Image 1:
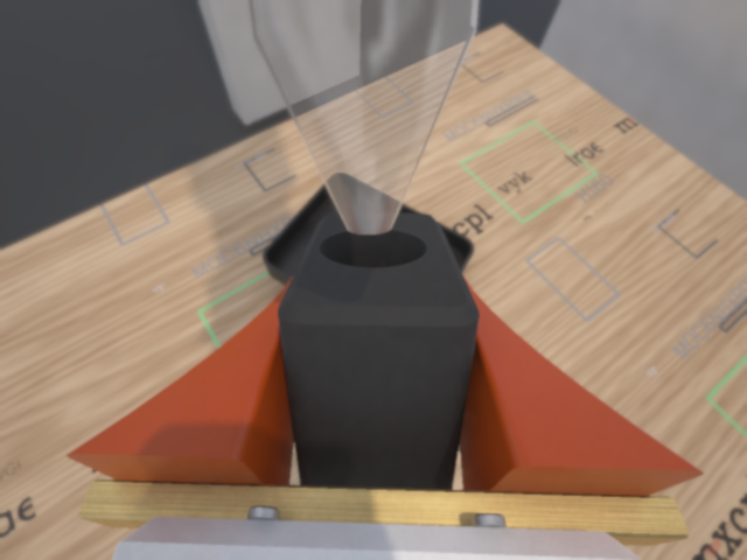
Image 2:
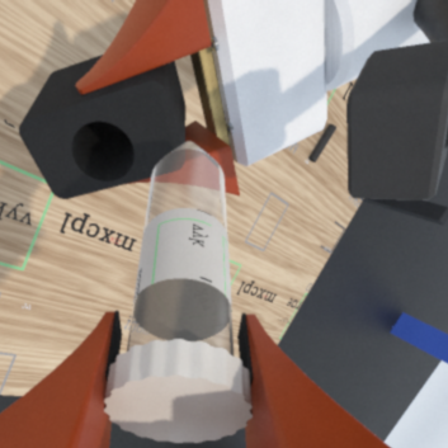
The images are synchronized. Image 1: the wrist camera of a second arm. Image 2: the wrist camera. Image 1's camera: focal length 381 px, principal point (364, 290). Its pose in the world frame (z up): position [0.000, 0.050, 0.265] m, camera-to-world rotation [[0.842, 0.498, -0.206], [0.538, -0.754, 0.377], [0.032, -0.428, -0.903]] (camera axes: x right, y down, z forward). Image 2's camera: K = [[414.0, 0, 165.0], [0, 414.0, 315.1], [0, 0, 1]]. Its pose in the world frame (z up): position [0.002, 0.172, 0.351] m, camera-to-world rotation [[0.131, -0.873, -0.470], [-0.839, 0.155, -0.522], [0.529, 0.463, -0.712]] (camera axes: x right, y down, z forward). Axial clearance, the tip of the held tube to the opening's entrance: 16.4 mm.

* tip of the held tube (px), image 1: (369, 228)
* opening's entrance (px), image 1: (373, 245)
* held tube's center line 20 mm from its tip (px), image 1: (364, 57)
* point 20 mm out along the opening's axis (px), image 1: (373, 159)
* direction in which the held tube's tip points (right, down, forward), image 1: [0.03, 0.90, 0.43]
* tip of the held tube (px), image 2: (189, 149)
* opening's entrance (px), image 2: (103, 153)
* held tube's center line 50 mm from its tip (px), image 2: (185, 240)
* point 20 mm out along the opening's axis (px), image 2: (95, 179)
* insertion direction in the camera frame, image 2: [0.04, -0.75, 0.66]
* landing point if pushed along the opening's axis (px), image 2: (189, 128)
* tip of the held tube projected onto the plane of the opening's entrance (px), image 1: (369, 328)

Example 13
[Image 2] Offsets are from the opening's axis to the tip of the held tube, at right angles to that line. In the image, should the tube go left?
Yes

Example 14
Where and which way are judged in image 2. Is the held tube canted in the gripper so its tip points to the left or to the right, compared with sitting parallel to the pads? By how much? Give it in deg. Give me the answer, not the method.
right, 1.2°

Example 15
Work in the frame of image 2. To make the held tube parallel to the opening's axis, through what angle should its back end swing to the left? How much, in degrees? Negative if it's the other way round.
-0.8

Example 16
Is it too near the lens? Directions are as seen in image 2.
Yes

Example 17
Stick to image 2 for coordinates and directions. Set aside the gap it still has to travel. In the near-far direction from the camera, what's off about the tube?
It's too near the camera.

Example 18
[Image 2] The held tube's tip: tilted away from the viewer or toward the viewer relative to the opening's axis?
toward

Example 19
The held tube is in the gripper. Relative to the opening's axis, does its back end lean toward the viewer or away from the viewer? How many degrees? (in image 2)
away, 2.2°
